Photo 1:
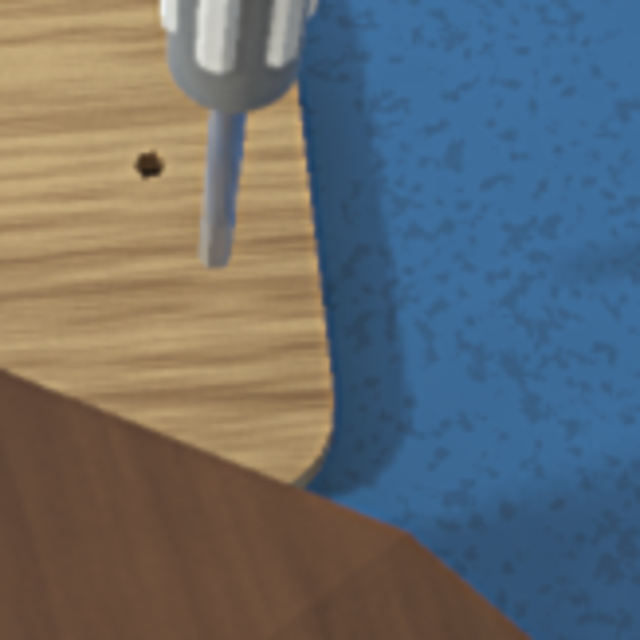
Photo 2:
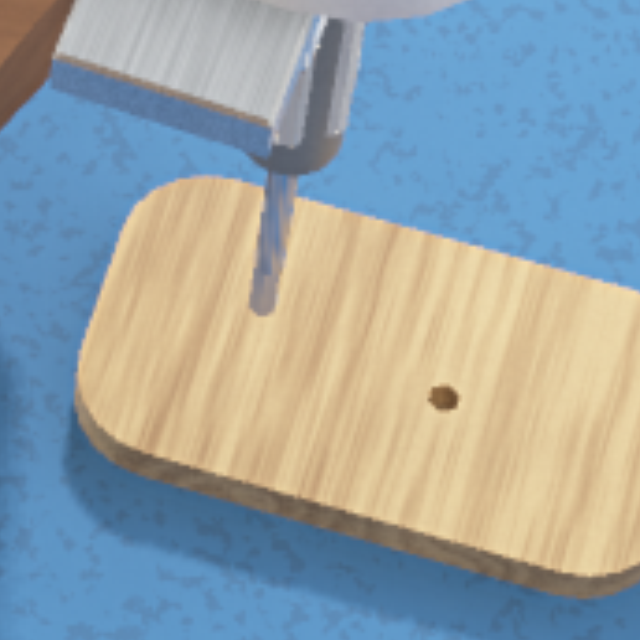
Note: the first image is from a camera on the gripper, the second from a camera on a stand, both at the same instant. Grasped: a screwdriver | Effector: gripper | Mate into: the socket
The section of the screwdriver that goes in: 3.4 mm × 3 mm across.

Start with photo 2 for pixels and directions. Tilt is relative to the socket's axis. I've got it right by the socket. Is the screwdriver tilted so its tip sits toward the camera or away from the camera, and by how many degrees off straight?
Tip away from the camera, 5°

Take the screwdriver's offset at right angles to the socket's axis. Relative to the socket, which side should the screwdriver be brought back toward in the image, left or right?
Right
